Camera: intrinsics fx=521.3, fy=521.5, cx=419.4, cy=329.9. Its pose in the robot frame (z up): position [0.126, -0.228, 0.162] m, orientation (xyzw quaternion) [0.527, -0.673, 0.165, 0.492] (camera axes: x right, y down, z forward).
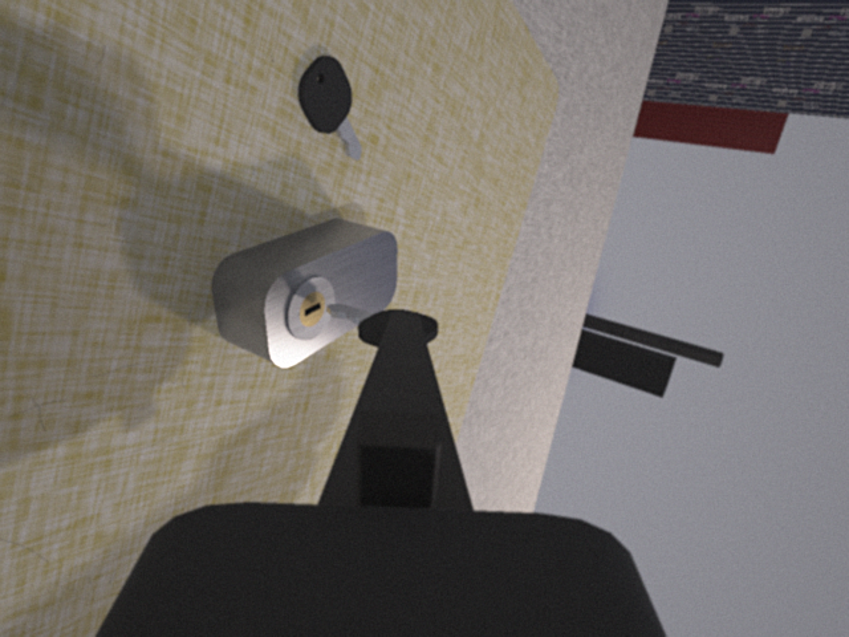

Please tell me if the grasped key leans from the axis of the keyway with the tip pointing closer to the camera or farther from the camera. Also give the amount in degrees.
farther, 2°
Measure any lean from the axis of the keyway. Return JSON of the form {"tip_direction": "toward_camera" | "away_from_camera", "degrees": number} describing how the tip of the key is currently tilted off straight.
{"tip_direction": "away_from_camera", "degrees": 2}
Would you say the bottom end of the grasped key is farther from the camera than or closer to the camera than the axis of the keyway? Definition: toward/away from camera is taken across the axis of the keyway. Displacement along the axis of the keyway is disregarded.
farther
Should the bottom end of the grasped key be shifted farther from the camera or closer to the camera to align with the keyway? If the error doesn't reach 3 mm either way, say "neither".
closer
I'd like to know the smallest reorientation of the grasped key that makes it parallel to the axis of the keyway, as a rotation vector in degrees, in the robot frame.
[0, -3, 0]
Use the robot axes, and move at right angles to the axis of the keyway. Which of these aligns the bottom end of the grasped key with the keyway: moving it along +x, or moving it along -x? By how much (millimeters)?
0 mm
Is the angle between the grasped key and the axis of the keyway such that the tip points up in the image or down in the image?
down
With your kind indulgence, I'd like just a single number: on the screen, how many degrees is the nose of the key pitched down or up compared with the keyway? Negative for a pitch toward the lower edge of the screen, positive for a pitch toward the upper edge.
-2°
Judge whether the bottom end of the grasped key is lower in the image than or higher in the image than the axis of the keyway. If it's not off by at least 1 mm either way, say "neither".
higher
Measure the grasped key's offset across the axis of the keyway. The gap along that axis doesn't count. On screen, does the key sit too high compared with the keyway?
Yes
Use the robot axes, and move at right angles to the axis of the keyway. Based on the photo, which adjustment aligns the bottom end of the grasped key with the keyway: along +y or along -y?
+y
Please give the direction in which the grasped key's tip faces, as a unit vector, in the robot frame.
[-0.05, 0.00, -1.00]
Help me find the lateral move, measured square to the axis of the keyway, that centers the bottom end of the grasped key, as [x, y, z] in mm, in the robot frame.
[0.2, 4.9, 0.0]
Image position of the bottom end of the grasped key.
[328, 307]
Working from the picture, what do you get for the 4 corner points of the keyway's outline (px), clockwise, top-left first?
[304, 310], [320, 301], [320, 308], [304, 316]
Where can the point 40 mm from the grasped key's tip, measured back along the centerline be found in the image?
[412, 333]
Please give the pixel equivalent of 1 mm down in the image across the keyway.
2.6
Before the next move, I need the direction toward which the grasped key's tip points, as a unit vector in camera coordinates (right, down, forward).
[-0.84, -0.25, 0.49]
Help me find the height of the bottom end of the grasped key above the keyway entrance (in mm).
4 mm
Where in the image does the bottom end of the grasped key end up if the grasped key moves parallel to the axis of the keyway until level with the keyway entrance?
[321, 305]
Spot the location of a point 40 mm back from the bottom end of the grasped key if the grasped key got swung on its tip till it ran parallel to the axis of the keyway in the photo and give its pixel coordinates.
[412, 338]
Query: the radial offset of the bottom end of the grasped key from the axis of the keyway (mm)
5 mm
